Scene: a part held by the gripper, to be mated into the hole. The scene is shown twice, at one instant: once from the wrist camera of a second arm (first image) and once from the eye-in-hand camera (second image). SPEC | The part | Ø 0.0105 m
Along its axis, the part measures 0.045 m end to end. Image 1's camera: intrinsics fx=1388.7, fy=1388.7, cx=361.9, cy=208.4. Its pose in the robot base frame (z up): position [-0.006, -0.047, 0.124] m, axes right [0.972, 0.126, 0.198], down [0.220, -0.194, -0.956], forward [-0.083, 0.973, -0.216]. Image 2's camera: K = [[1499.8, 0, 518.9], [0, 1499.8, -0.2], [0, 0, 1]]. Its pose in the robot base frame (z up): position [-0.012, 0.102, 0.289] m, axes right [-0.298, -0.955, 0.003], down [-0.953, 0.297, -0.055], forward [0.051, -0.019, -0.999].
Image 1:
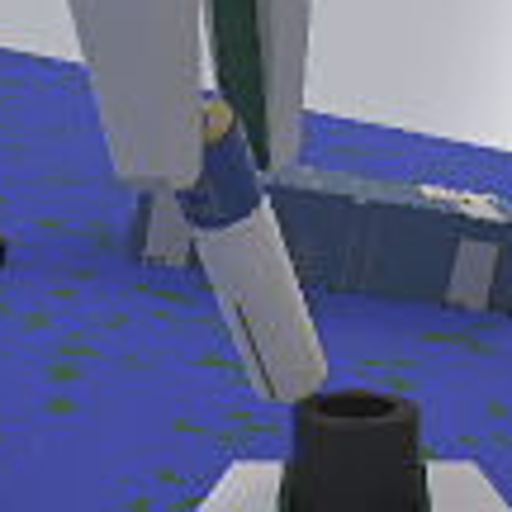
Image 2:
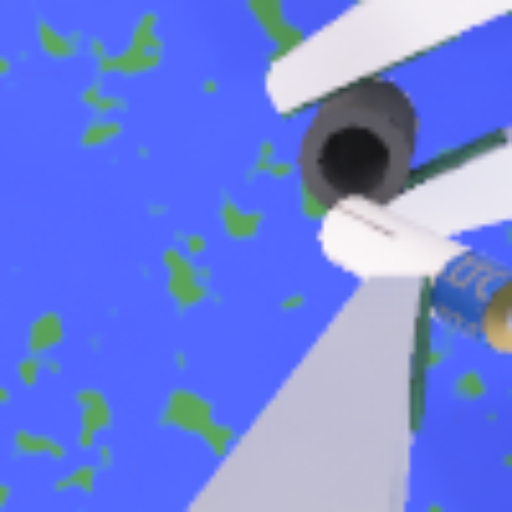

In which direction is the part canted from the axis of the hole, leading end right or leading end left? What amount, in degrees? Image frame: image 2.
left, 32 degrees

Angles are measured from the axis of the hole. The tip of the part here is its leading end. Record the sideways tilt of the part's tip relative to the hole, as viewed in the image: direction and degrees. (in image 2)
Left, 32°

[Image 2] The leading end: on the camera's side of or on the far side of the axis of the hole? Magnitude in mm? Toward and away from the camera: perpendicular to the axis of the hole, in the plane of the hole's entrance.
far side, 10 mm

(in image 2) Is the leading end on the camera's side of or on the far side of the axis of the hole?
far side

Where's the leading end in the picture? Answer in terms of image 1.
[290, 376]

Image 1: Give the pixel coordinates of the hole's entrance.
[355, 406]

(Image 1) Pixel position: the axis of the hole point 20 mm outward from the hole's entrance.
[357, 260]

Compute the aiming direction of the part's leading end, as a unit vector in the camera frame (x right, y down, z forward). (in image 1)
[0.22, 0.75, 0.63]

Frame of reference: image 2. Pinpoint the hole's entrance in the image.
[354, 161]

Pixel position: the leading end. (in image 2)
[350, 230]

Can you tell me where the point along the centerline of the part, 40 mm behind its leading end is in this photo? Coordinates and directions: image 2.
[497, 306]

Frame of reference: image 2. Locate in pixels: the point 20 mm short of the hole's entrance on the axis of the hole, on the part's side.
[341, 197]

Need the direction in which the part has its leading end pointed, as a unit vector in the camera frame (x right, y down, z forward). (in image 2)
[-0.57, -0.12, 0.81]

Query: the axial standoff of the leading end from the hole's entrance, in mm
3 mm

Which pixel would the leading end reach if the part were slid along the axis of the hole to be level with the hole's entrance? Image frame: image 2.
[352, 225]

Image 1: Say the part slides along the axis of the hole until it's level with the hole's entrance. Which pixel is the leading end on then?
[290, 396]

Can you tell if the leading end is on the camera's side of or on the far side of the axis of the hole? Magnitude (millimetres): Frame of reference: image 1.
far side, 5 mm

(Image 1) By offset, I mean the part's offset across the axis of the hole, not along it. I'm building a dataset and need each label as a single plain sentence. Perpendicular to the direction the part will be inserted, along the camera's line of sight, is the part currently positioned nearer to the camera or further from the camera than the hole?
It is positioned further from the camera.

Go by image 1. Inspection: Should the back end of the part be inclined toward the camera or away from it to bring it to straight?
The back end should be inclined 31° away from the camera.
